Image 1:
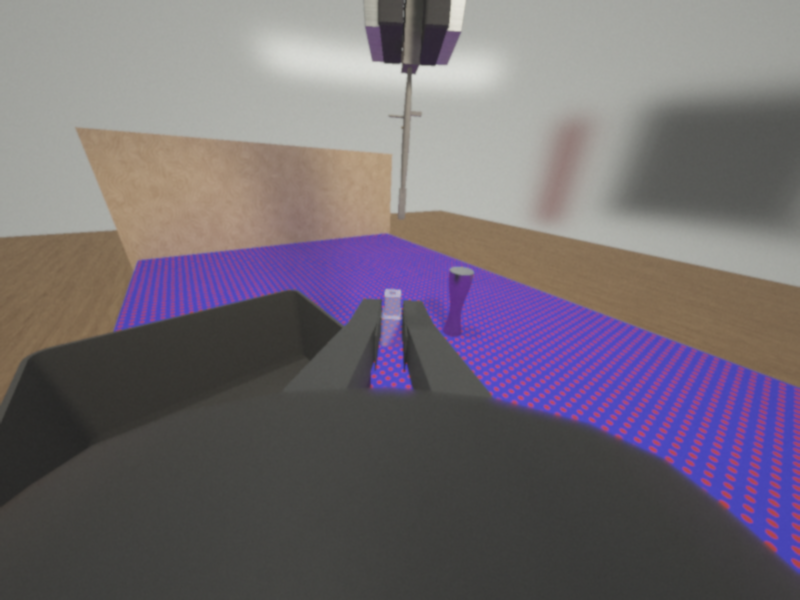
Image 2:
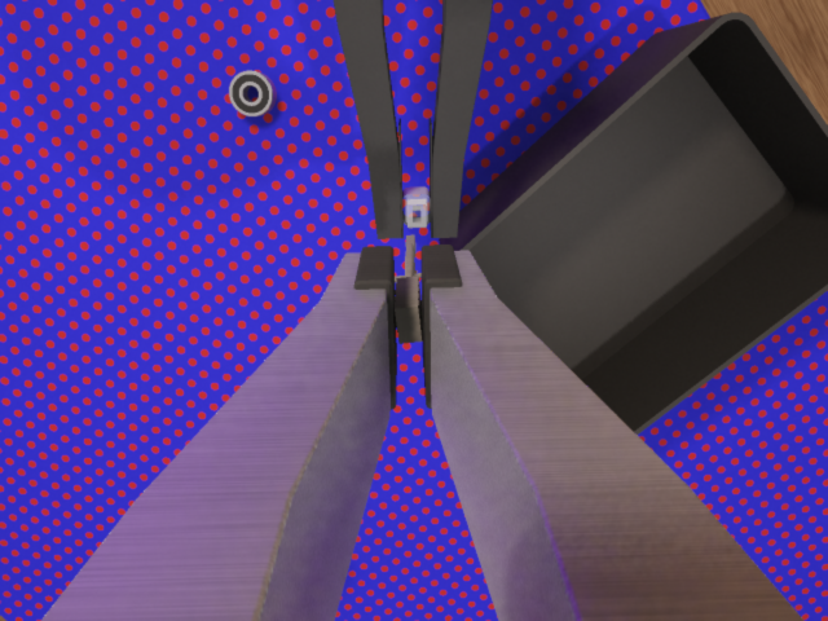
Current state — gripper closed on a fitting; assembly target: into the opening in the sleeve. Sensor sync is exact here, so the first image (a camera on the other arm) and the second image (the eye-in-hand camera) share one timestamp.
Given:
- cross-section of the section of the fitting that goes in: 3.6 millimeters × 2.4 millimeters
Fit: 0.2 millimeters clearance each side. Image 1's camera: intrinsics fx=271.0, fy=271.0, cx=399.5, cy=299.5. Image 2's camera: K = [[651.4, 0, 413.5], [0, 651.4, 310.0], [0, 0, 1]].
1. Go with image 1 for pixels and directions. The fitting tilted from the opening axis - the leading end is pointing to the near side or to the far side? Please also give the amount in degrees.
0°
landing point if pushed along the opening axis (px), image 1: (397, 292)
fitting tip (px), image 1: (401, 219)
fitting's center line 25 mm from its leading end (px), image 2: (410, 266)
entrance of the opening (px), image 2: (417, 216)
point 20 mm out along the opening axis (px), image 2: (417, 232)
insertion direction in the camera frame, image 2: [-0.01, -0.36, 0.93]
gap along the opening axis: 29.9 mm
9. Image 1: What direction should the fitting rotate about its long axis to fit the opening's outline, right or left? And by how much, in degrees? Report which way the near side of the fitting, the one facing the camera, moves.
Hard to tell from this view: probably between 17° left and 12° right. I'd look again from closer, or from another side.
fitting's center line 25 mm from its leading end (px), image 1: (405, 143)
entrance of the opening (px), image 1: (392, 292)
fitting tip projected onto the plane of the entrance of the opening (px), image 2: (410, 216)
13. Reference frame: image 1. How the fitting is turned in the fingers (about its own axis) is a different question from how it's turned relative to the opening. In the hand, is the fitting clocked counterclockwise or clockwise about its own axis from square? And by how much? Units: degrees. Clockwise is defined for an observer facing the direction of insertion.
Can't tell exactly from this view: somewhere between 13° clockwise and 15° counterclockwise. I'd look again from closer, or from another side.
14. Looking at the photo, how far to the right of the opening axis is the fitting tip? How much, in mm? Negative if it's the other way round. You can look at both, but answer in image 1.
2.0
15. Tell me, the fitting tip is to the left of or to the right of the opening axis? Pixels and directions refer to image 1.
right
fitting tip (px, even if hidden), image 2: (411, 240)
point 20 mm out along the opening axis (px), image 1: (394, 245)
